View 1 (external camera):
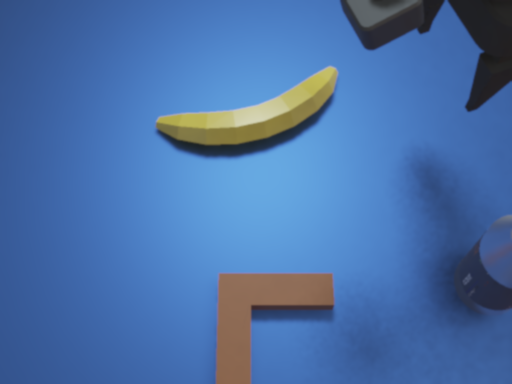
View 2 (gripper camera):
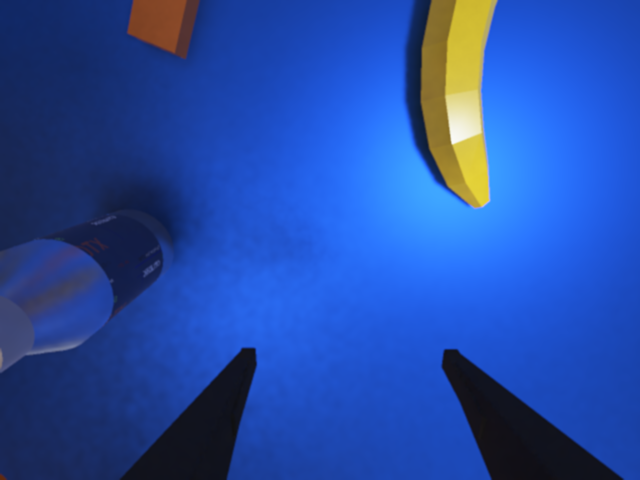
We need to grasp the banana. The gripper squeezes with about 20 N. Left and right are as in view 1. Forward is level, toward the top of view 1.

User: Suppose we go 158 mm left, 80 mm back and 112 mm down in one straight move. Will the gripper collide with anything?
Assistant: Yes.
